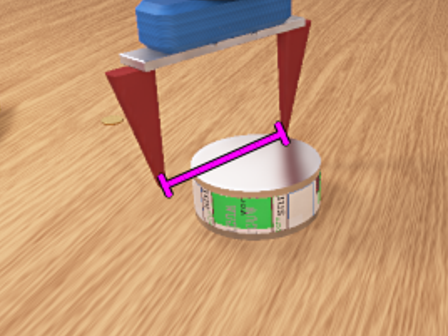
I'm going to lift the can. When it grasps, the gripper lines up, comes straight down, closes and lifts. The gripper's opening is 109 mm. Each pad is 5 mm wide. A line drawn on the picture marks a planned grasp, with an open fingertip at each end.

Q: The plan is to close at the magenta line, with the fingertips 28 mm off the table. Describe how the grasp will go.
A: It slips out as the fingers close.
